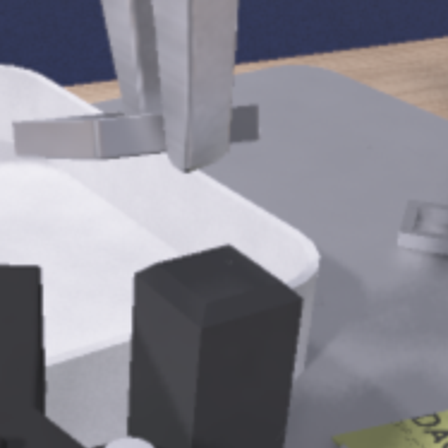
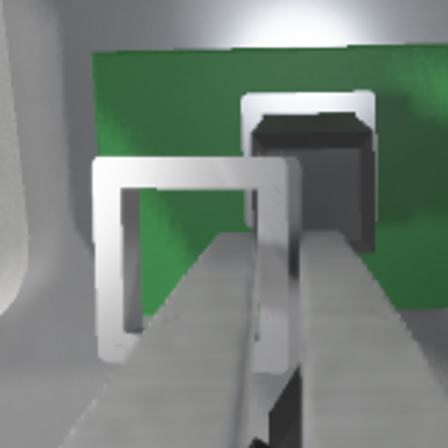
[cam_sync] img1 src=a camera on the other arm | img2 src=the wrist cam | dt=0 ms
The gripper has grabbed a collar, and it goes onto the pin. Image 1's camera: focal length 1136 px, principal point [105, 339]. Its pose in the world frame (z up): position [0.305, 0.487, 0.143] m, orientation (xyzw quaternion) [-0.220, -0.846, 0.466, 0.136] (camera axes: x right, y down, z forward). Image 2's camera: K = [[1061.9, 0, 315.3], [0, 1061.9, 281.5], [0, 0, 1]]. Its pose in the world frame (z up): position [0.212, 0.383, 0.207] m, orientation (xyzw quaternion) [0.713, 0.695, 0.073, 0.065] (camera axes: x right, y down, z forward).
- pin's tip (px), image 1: [218, 271]
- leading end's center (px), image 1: [133, 149]
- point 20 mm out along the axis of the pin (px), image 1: [231, 121]
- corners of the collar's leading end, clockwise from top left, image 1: [12, 157], [163, 140], [263, 141], [97, 161]
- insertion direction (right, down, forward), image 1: [-0.02, 0.85, 0.53]
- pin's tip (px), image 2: [313, 195]
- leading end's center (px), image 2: [205, 259]
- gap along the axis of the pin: 12.8 mm
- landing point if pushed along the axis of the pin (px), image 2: [214, 241]
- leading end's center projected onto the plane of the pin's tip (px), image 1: [130, 240]
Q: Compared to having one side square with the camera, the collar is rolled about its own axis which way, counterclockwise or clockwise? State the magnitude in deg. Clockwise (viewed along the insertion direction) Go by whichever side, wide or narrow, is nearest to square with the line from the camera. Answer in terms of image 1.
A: counterclockwise, 30°
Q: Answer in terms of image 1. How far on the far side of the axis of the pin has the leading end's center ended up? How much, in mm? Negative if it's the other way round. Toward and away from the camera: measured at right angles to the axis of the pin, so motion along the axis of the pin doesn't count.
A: +7.4
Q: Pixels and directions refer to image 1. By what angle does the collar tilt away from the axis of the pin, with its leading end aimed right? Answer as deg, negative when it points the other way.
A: +7
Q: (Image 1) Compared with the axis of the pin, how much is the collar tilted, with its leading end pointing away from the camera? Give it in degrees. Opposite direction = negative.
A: -19
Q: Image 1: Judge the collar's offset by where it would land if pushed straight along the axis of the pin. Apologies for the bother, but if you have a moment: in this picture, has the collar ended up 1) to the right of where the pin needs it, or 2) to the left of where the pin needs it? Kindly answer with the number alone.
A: 2
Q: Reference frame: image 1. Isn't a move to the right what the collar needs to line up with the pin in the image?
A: Yes
